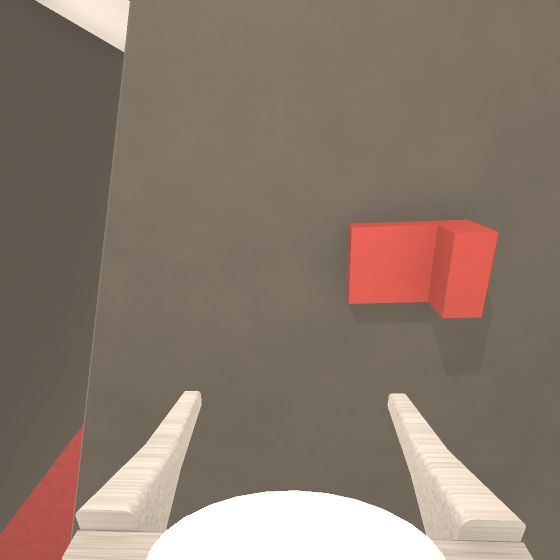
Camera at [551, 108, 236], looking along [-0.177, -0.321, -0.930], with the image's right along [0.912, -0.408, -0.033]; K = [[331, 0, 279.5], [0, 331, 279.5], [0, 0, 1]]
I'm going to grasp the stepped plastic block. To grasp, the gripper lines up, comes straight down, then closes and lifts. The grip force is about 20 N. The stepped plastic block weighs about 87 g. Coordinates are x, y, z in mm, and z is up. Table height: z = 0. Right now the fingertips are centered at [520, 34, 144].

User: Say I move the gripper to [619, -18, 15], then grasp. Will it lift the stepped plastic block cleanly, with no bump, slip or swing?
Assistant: Yes.

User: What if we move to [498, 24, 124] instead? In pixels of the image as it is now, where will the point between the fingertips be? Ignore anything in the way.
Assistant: [255, 400]

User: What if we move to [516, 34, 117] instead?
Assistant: [284, 357]

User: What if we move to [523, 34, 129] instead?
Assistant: [300, 369]

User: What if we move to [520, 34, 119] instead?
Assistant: [293, 357]

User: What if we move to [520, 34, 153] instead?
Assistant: [293, 419]

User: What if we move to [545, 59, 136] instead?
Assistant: [333, 302]

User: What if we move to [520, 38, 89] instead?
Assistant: [289, 315]

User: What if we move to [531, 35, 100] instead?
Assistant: [314, 322]
